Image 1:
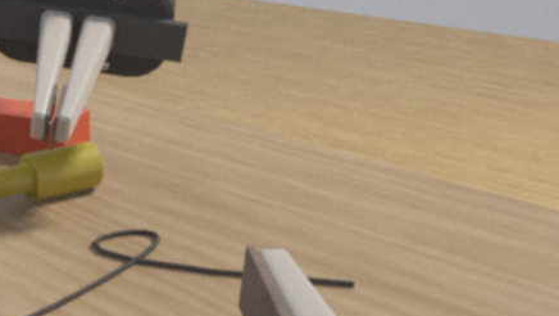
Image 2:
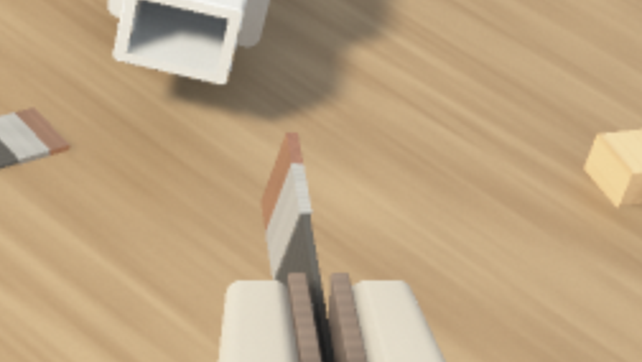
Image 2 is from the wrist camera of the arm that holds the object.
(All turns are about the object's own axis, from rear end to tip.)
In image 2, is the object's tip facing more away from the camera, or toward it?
away
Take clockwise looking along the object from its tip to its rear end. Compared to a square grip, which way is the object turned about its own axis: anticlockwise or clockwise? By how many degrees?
anticlockwise, 9.6°
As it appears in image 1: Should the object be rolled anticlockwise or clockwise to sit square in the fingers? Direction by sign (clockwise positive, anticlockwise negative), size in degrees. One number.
9.6
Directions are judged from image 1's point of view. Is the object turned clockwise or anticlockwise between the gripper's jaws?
anticlockwise
